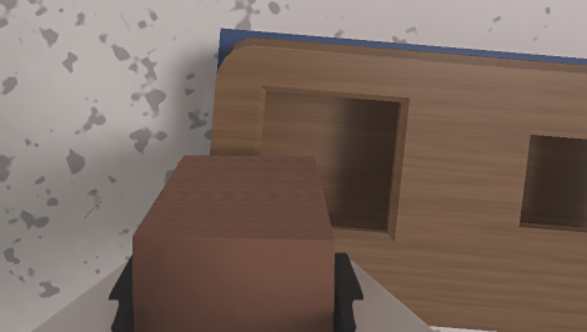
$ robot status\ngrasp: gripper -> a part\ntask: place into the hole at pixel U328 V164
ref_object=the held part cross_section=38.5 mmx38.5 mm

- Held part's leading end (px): (248, 220)
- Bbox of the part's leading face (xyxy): [183, 155, 314, 284]
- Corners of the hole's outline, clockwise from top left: (265, 92), (402, 103), (388, 236), (254, 224)
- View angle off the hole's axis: 19°
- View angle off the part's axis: 22°
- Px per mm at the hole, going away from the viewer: 3.1
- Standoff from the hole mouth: 11.3 mm
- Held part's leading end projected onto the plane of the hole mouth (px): (249, 205)
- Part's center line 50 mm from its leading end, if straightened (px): (243, 323)

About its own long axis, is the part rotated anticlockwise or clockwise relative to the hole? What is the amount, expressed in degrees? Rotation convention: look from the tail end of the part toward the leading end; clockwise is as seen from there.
Anticlockwise, 5°

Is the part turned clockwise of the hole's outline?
No.

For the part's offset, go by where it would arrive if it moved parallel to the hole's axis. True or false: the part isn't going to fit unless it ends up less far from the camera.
True

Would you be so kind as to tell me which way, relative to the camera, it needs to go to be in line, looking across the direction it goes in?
Toward the camera

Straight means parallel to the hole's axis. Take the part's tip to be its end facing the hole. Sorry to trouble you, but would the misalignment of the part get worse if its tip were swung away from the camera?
Yes

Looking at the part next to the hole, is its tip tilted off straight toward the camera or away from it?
Its tip is tilted off away from the camera.

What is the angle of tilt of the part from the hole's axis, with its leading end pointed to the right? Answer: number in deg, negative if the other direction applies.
2

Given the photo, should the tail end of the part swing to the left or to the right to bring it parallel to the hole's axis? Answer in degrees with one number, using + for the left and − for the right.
-2
